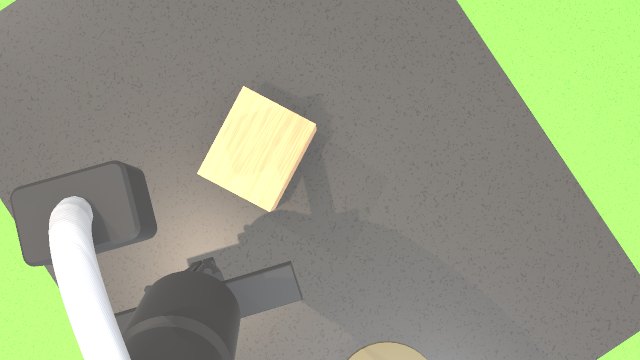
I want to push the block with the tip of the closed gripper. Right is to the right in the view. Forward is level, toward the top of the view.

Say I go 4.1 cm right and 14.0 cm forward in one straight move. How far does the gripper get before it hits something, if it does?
All the way
